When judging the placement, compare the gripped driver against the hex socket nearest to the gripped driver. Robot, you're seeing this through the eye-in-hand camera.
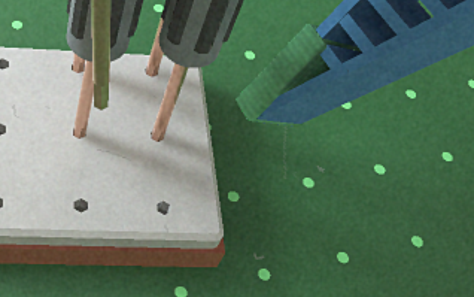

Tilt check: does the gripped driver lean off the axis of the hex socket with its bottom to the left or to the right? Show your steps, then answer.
Bottom at (101, 104)
30 mm back along its center line: (101, 23)
If it were straight, that would be at (119, 23)
The difference has a component of 17.8 px to the left
At about 4.69 px/mm, that's 17.8 / 4.69 = 3.8 mm
Its top leans asin(3.8 / 30) = 7° that way, so its bottom points to the right
=> right
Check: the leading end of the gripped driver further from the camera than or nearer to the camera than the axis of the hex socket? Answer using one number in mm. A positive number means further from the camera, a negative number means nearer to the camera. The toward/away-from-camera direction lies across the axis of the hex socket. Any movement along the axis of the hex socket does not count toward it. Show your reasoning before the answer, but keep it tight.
Bottom at (101, 104), hex socket at (81, 205)
Gap along the axis ≈ 44.9 mm
Pushed straight in, it lands at (81, 192)
Its miss has a component of 12.8 px further from the camera
Scale that way ≈ 3.07 px/mm
Offset = 12.8 / 3.07 = 4.2 mm
=> +4.2
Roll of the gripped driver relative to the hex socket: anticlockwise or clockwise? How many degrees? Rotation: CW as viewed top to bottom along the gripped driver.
Can't tell exactly from this view: somewhere between 20° clockwise and 8° anticlockwise. A closer look or another angle would help.
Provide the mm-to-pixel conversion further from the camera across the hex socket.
3.1
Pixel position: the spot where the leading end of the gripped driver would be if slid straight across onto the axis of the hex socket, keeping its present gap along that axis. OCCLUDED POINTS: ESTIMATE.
(101, 118)
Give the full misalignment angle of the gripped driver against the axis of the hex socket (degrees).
7°
